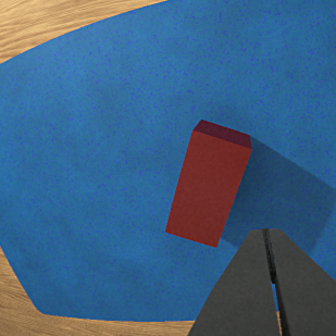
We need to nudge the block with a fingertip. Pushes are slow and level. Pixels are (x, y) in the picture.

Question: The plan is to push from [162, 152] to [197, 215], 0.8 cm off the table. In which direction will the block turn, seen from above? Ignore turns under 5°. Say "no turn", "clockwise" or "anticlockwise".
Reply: anticlockwise
